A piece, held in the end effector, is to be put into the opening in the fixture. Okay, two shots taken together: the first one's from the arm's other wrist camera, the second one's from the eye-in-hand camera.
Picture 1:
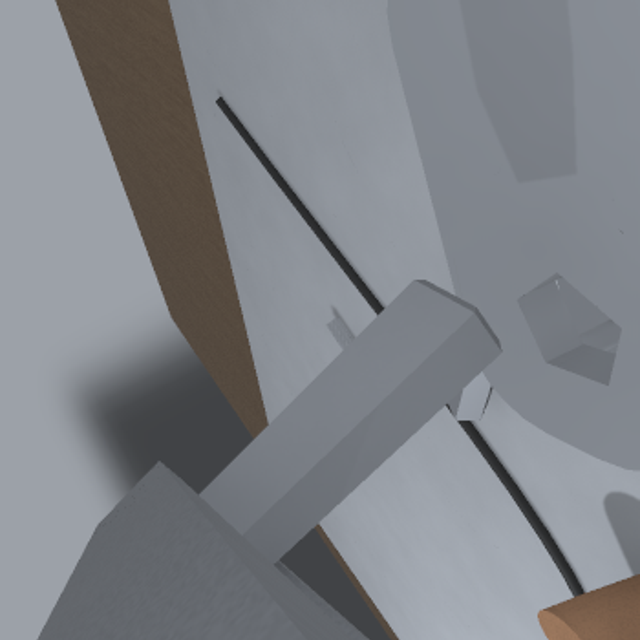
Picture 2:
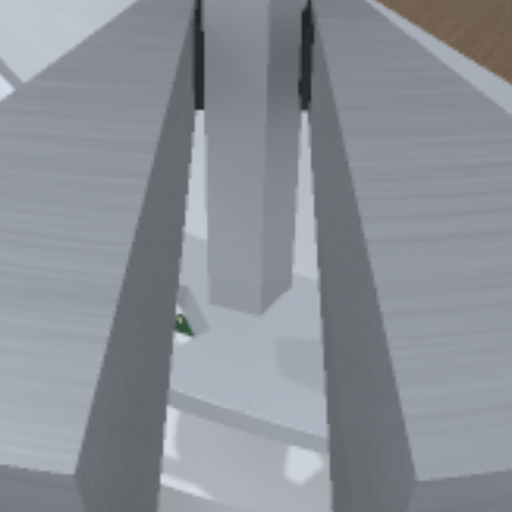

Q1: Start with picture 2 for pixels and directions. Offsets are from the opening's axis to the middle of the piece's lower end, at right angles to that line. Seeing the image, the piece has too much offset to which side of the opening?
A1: The right
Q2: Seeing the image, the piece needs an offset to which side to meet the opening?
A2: The left
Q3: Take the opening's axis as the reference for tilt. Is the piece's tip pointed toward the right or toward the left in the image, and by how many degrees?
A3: Toward the right, 20°
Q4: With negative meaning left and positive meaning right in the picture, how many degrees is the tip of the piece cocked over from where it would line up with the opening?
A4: 20°
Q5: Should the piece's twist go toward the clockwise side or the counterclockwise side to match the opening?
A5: clockwise
